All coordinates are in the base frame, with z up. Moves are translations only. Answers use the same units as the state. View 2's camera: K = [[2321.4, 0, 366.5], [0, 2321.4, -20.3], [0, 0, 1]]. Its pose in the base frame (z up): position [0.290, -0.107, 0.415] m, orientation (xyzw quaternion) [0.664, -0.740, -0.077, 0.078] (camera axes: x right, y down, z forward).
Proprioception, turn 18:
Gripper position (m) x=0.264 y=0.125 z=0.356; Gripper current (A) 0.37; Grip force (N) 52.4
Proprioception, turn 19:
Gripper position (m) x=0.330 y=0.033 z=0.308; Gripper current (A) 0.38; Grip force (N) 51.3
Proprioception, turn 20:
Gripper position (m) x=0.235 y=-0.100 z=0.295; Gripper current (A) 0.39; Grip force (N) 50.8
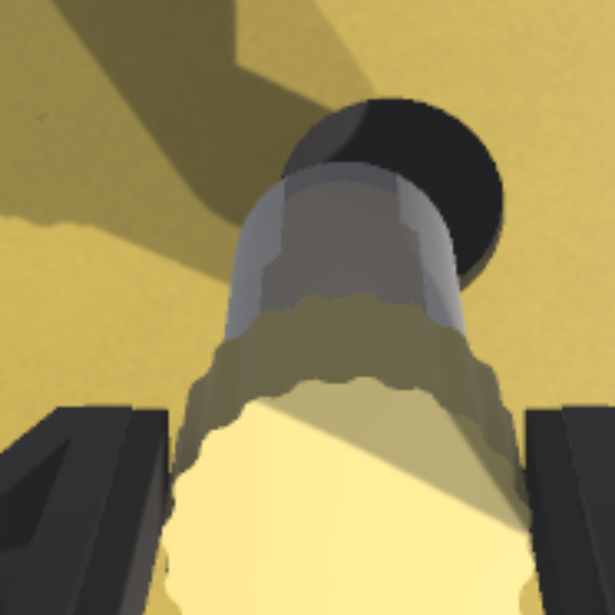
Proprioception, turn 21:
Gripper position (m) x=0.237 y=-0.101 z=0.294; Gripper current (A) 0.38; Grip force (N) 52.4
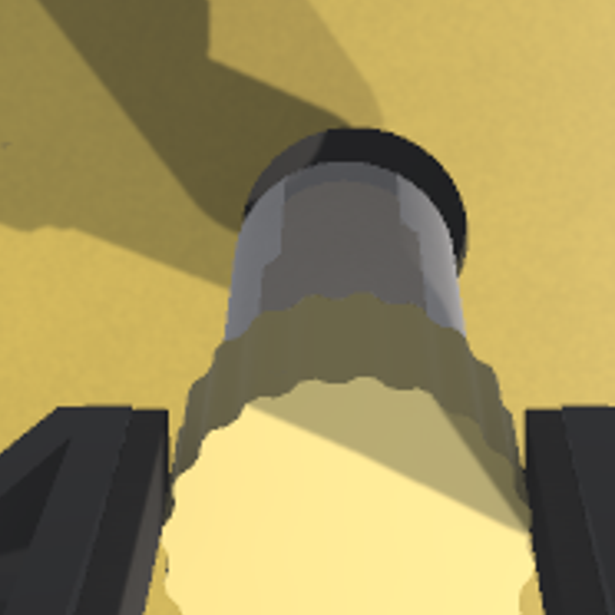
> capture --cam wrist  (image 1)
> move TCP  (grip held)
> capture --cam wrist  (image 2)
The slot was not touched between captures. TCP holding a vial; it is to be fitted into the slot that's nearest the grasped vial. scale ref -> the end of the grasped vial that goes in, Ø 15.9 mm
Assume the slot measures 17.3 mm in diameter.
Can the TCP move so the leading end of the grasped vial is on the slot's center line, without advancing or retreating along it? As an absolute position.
x=0.236 y=-0.102 z=0.294
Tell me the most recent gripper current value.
0.38 A
